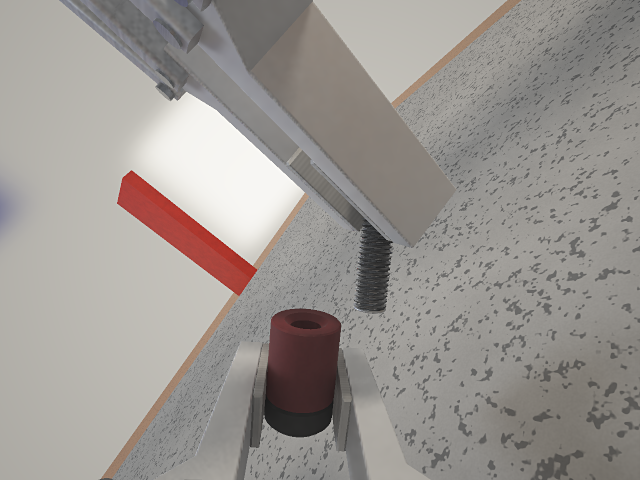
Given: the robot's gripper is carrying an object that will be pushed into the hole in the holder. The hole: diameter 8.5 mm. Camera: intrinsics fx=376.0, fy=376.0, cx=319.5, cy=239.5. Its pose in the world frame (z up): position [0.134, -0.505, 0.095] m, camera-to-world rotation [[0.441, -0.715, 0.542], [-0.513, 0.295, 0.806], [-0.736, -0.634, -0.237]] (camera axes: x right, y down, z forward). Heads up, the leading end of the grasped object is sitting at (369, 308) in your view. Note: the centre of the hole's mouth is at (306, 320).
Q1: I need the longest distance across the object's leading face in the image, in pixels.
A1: 33

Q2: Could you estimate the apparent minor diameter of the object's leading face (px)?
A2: 10

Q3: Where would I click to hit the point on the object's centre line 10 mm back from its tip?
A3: (373, 267)

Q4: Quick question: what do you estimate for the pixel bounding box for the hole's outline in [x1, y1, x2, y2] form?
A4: [290, 314, 321, 326]

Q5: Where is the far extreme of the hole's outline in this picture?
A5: (308, 314)

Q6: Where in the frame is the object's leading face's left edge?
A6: (353, 307)

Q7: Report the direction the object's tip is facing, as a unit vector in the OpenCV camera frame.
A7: [-0.08, 0.99, 0.14]

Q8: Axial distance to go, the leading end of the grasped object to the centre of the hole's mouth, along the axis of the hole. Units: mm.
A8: 9 mm

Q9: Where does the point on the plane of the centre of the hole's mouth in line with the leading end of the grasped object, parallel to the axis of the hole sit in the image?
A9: (365, 344)

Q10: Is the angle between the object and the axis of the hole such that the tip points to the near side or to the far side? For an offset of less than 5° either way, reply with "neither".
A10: neither

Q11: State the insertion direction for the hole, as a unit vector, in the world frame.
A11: [-0.66, 0.47, -0.59]

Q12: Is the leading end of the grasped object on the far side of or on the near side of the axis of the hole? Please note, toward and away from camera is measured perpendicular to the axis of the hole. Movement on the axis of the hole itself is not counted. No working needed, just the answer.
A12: Near side

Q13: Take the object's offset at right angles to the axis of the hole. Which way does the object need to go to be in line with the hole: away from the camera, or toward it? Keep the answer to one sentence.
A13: It needs to go away from the camera.

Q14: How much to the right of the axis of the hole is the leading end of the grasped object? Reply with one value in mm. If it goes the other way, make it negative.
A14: 16

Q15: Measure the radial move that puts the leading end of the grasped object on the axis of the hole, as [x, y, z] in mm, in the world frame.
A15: [2.3, 16.0, 10.0]

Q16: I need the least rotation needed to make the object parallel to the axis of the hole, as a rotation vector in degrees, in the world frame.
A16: [1, 0, -1]

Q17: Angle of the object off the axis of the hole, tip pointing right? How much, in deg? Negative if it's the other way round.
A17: 1

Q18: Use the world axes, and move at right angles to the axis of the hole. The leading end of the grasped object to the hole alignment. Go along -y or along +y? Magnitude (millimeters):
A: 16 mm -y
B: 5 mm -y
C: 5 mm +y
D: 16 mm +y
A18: D
